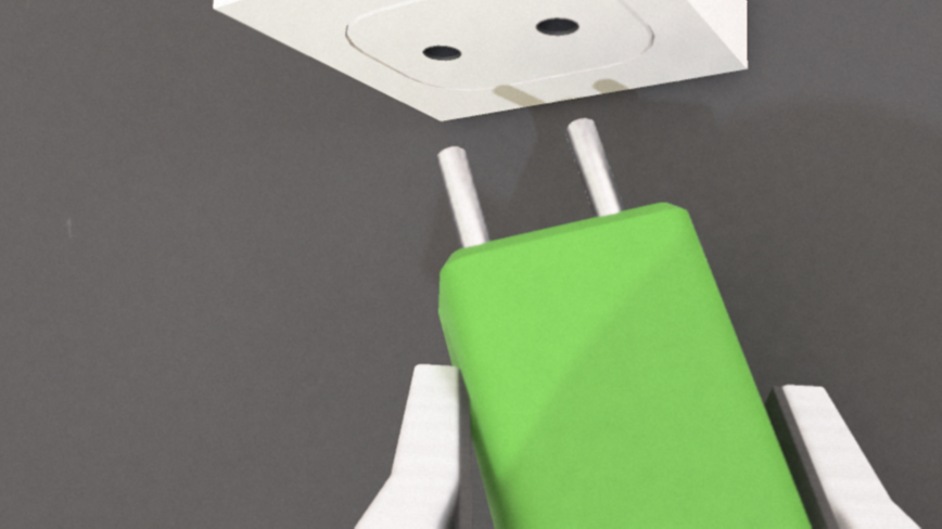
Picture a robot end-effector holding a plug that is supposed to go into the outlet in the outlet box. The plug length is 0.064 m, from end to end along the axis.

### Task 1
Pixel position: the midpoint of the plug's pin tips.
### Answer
[514, 138]
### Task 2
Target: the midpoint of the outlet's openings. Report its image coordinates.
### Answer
[497, 40]
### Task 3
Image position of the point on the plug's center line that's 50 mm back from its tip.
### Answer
[627, 493]
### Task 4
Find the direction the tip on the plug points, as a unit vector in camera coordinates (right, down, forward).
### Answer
[-0.24, -0.90, 0.36]
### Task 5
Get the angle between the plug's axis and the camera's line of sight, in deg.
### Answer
64.0°
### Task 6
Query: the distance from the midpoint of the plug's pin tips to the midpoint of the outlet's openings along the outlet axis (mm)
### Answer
13.4 mm
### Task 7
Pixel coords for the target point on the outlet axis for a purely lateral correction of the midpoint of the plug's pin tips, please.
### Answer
[493, 131]
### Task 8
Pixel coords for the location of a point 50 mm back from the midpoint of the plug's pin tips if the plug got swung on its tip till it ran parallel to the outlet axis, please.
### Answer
[500, 503]
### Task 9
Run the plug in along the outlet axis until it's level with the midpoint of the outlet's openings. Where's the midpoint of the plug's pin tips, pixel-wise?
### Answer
[518, 49]
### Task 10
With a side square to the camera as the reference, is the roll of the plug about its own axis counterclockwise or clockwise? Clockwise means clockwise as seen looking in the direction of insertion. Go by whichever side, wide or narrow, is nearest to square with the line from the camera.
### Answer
Clockwise
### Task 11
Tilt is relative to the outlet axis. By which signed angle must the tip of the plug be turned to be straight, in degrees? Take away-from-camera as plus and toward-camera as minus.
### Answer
-10.6°
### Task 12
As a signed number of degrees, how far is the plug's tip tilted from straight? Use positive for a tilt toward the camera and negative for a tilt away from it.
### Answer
-10.6°
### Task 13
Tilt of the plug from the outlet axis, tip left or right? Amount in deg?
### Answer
Left, 17.7°
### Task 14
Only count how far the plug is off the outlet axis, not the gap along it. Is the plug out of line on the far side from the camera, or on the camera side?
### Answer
On the far side from the camera, 2.9 mm.
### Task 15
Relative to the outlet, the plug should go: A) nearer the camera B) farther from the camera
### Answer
A
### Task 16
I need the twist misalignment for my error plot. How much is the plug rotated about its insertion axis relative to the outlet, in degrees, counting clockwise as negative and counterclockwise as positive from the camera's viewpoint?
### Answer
-36.9°
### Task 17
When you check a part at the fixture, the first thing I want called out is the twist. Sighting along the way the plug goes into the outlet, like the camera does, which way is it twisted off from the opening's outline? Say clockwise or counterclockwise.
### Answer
clockwise
